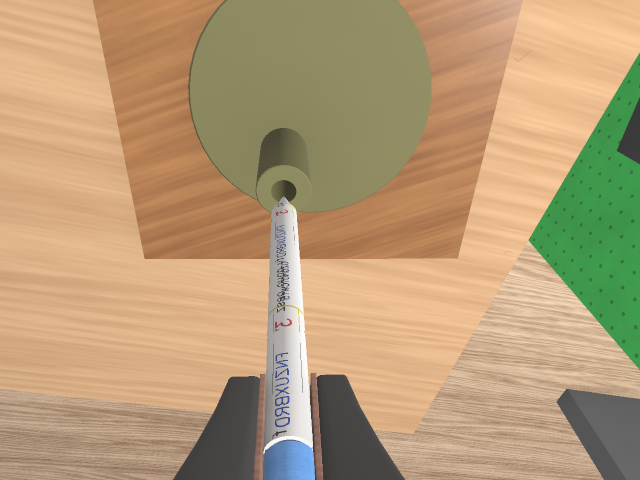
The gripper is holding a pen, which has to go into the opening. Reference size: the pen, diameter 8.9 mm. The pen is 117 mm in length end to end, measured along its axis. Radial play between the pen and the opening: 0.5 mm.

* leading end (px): (283, 197)
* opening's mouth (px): (283, 191)
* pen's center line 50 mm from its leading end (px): (285, 273)
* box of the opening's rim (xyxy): [271, 180, 296, 202]
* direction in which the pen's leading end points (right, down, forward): [-0.08, -0.53, 0.85]
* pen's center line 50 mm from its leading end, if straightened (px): (283, 276)
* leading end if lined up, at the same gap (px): (283, 199)
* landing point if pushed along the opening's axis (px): (283, 190)

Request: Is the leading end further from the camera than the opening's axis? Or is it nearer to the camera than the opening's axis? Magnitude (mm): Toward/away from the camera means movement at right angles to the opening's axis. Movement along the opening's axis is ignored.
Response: nearer, 0.7 mm

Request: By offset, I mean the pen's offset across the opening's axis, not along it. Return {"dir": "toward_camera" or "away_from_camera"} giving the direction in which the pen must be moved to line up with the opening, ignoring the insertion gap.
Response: {"dir": "away_from_camera"}

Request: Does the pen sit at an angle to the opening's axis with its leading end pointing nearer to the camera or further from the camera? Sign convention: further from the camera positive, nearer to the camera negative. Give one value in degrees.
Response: 1

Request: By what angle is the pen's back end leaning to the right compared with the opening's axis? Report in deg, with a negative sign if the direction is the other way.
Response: 1

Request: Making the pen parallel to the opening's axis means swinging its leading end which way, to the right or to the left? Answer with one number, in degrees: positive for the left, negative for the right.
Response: -1
